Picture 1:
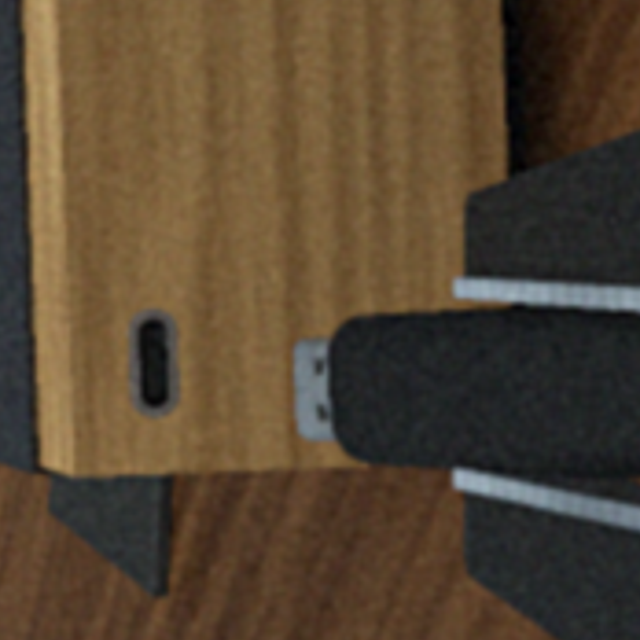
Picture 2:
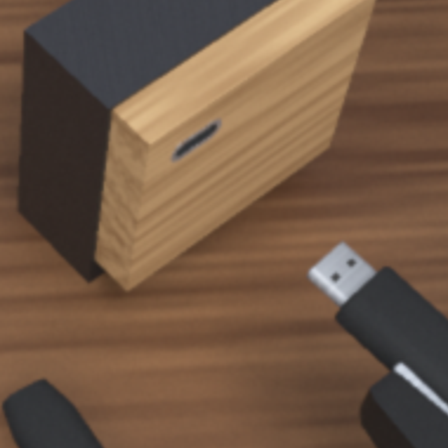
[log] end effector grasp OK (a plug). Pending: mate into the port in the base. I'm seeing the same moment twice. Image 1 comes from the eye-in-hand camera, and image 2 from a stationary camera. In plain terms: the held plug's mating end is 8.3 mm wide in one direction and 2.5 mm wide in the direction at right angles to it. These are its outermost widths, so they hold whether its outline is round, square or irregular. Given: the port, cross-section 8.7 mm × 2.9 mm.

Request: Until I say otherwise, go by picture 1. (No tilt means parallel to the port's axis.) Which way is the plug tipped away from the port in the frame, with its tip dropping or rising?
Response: dropping
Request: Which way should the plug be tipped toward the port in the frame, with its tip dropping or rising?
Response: rising
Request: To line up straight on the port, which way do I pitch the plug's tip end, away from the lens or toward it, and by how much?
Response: Away from the lens, 6°
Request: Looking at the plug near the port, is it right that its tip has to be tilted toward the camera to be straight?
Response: No
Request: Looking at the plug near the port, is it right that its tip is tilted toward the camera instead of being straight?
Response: Yes
